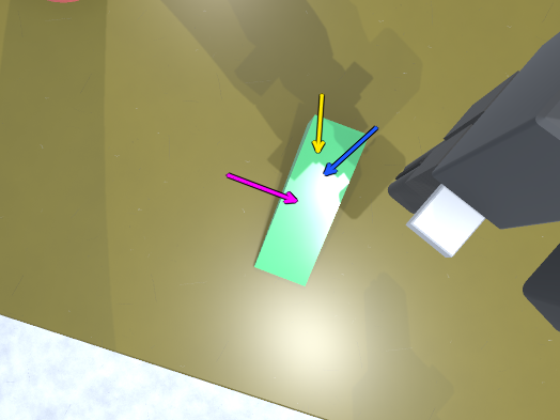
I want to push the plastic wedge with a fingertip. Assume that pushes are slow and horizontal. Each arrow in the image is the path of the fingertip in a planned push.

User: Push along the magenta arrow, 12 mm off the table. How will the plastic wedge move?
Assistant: It slides, and turns counterclockwise by about 20° (seen from above).
